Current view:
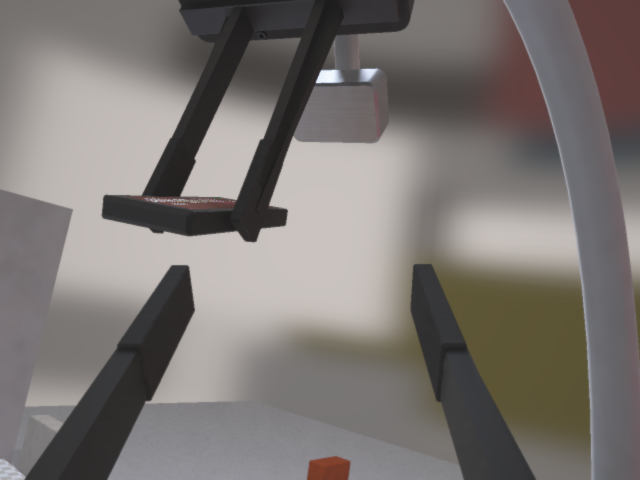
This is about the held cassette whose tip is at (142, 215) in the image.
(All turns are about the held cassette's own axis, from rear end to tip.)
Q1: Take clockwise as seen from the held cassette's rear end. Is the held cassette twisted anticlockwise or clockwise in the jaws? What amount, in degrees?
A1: 6° anticlockwise
